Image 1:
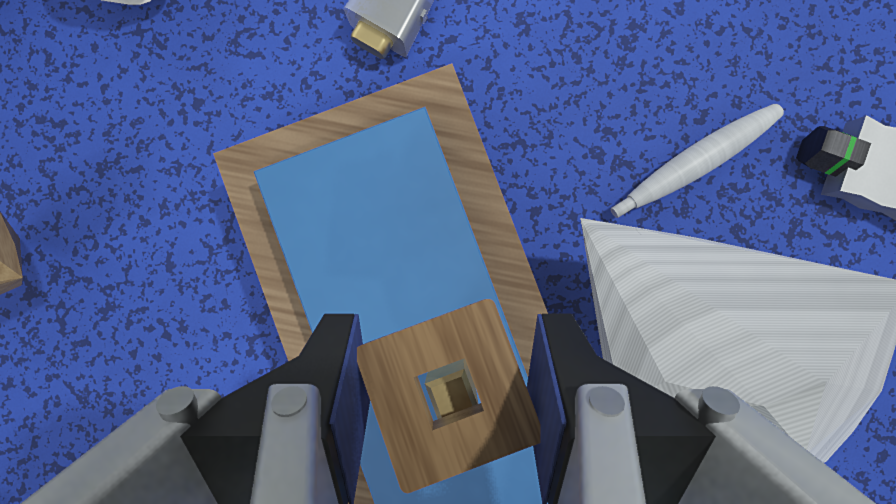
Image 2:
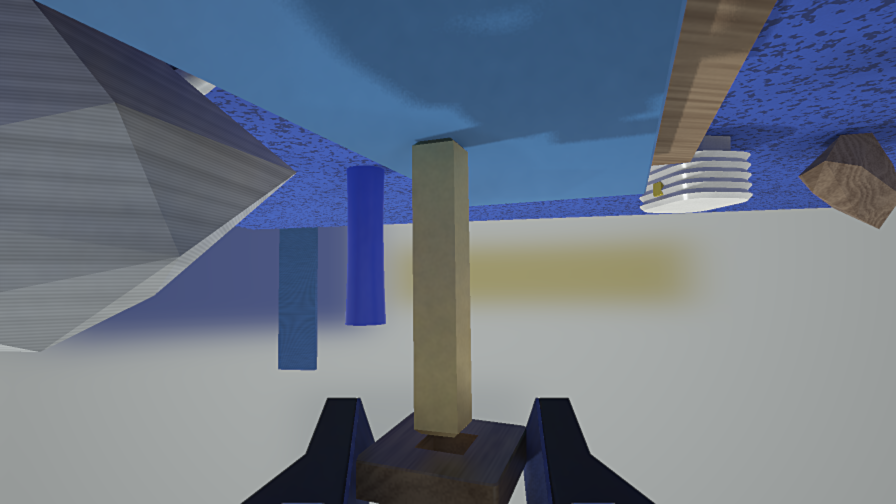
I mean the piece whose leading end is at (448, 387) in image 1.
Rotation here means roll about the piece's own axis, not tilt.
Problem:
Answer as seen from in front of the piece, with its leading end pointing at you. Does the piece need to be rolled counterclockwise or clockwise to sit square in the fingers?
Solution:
counterclockwise
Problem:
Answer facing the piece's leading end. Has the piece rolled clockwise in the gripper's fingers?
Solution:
yes
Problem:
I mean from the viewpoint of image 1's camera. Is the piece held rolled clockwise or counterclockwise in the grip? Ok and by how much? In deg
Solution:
counterclockwise, 20°
